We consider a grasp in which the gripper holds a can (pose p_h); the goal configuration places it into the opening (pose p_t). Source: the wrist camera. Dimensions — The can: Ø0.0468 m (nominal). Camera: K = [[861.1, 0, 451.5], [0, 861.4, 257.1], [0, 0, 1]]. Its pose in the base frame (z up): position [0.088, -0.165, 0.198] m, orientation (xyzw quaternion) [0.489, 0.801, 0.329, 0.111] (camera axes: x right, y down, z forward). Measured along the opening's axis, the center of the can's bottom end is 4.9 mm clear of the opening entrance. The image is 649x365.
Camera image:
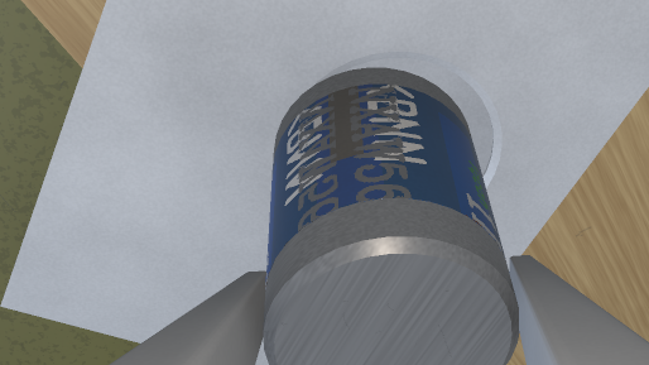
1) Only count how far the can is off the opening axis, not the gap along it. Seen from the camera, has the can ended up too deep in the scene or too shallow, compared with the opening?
Too shallow
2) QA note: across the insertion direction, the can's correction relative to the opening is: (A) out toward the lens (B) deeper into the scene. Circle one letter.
B
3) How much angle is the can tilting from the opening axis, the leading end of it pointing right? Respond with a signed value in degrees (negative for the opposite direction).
1
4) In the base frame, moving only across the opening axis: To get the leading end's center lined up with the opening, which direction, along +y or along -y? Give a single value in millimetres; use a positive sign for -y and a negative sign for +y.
-6
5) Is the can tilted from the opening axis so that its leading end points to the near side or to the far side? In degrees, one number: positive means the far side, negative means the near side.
1
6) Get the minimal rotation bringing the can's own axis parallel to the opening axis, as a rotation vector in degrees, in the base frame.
[-1, 0, 0]
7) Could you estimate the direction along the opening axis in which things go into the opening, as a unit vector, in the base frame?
[0.00, 0.00, -1.00]
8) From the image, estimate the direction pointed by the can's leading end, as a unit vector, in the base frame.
[0.00, 0.02, -1.00]
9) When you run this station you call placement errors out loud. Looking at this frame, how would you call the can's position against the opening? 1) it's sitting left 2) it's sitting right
1
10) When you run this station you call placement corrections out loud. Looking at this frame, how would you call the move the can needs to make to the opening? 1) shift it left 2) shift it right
2
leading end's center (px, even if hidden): [374, 153]
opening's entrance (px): [395, 151]
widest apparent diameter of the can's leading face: 180 px
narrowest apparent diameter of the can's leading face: 152 px
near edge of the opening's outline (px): [382, 61]
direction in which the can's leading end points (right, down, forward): [-0.13, -0.63, 0.77]
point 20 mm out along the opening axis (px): [403, 199]
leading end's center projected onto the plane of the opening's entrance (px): [372, 142]
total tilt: 1 deg
